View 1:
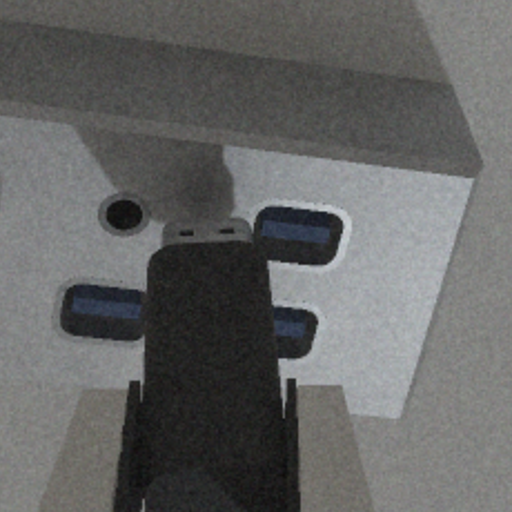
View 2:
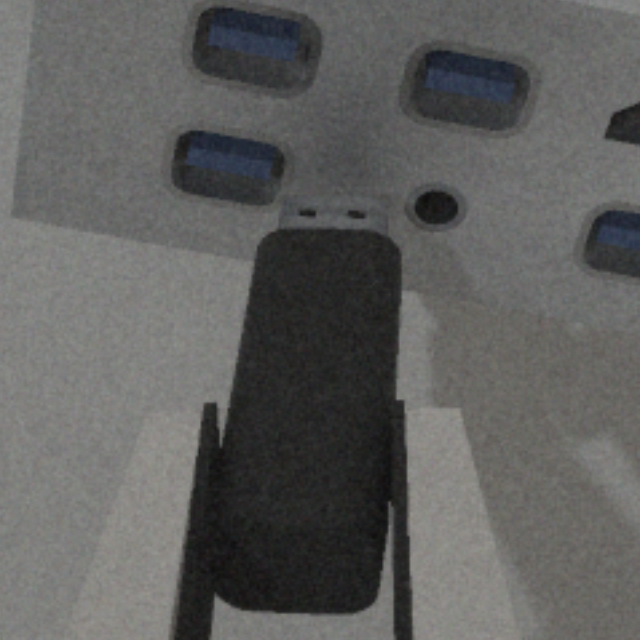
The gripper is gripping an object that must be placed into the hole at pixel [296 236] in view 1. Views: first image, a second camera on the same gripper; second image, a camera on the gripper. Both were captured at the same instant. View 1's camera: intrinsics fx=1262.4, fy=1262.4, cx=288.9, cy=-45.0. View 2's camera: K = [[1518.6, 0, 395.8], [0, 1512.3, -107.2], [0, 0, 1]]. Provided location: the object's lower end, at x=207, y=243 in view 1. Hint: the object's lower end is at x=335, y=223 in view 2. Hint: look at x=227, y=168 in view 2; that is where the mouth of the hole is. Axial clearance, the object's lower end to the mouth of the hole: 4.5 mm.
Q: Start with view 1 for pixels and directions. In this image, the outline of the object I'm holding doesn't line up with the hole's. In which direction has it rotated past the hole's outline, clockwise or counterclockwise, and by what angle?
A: Counterclockwise, 12°.

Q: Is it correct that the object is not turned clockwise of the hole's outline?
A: Yes

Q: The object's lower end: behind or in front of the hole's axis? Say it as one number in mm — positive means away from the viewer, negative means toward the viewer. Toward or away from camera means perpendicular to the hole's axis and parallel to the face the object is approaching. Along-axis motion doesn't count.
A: -3.5

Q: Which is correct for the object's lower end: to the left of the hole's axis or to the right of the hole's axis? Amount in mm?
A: Left, 10.8 mm

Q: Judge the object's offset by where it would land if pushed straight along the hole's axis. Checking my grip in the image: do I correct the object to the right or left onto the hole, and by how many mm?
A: Right, 10.8 mm
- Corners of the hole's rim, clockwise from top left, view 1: x=258, y=203, x=347, y=214, x=332, y=268, x=246, y=257
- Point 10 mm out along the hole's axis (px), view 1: x=303, y=288
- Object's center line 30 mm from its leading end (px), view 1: x=213, y=432
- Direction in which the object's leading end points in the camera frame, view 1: [-0.08, -0.40, 0.91]
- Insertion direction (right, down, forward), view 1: [-0.08, -0.40, 0.91]
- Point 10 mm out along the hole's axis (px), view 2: x=213, y=235
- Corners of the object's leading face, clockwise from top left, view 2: x=279, y=191, x=388, y=194, x=388, y=255, x=282, y=252
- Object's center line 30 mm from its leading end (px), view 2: x=306, y=470
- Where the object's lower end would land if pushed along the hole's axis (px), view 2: x=338, y=193
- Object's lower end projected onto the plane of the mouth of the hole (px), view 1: x=206, y=220
